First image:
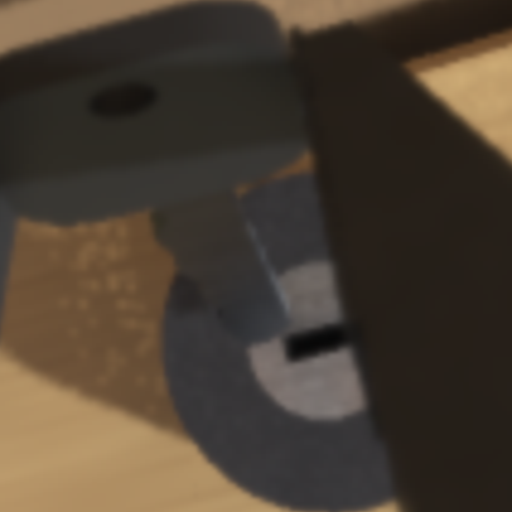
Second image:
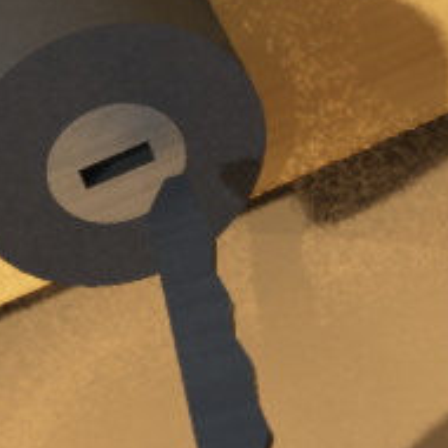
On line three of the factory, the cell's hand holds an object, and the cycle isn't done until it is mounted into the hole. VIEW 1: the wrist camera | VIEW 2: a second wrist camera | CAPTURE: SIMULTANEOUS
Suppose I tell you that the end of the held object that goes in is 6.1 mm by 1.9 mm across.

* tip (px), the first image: (257, 333)
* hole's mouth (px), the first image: (322, 340)
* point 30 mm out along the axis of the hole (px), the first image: (213, 336)
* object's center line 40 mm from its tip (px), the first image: (143, 123)
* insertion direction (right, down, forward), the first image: [0.31, 0.17, 0.93]
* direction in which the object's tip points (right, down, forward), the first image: [0.21, 0.46, 0.86]
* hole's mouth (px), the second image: (116, 165)
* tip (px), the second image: (177, 181)
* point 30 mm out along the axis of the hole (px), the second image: (217, 411)
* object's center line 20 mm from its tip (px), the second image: (224, 388)
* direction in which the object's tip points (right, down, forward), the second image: [-0.21, -0.91, 0.36]
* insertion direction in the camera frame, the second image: [-0.31, -0.74, 0.60]
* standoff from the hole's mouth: 3 mm
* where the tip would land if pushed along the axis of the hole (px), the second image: (168, 159)
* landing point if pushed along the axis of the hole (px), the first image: (267, 333)
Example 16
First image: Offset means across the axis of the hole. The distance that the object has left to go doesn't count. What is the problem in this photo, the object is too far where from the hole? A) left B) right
A
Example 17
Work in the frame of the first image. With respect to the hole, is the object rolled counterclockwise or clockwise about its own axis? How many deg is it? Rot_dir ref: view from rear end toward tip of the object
counterclockwise, 1°
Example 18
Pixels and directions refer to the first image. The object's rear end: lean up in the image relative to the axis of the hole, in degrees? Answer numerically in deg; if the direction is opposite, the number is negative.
+17
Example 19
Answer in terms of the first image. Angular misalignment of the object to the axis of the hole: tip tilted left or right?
left
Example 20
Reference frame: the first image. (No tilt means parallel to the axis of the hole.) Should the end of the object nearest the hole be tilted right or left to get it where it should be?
right
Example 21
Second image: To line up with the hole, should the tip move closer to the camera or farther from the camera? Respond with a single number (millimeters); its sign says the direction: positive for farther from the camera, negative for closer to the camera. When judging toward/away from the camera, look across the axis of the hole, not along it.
-2
